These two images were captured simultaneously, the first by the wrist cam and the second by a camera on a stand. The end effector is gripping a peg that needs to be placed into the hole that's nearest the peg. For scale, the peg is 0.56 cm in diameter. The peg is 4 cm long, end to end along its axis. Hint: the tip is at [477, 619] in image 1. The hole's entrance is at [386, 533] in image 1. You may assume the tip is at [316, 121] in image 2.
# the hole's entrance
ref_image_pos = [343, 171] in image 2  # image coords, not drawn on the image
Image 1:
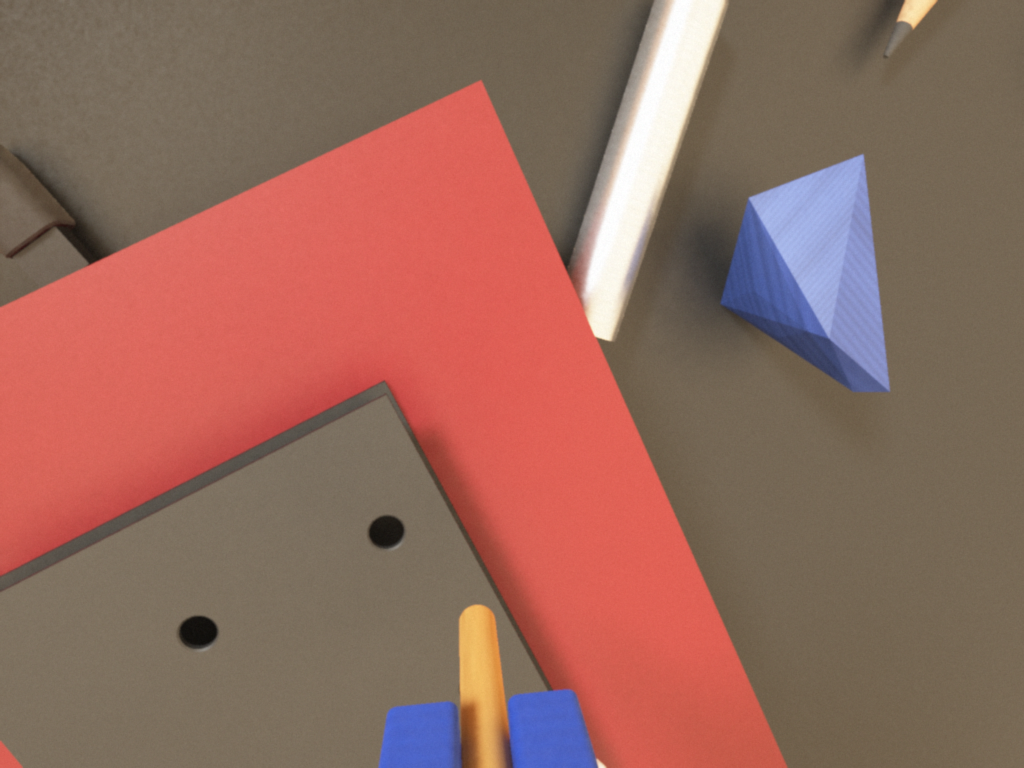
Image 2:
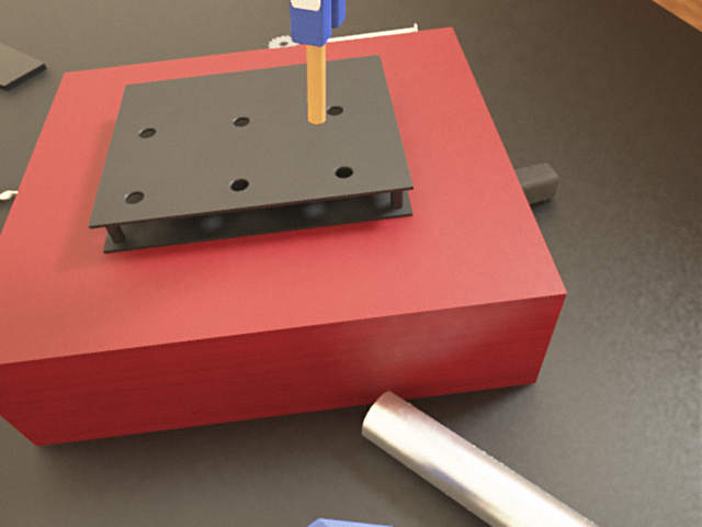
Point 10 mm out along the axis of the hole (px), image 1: [387, 554]
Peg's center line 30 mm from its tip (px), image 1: [485, 742]
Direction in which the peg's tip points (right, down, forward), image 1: [-0.08, -0.13, 0.99]
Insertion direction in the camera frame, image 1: [-0.20, -0.19, 0.96]
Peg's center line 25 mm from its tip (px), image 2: [315, 47]
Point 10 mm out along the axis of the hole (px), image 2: [341, 151]
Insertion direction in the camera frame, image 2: [0.07, 0.64, 0.76]
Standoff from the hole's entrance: 32 mm
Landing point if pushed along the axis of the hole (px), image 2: [326, 193]
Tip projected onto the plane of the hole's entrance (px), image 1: [453, 537]
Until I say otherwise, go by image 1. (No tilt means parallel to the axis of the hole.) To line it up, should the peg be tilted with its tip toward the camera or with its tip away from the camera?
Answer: Tilt it 4° with its tip toward the camera.
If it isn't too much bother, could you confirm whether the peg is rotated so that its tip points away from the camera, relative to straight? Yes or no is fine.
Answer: Yes
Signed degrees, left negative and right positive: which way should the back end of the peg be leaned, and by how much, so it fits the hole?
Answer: +6°
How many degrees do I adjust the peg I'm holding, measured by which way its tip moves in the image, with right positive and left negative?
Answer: -6°
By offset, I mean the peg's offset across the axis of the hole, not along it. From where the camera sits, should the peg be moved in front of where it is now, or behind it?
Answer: in front
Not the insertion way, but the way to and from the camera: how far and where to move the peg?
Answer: 4 mm closer to the camera
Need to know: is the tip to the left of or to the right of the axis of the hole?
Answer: Right
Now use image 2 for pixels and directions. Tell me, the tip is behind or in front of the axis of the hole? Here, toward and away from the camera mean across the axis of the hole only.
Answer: In front
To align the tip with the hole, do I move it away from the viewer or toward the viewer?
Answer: Away
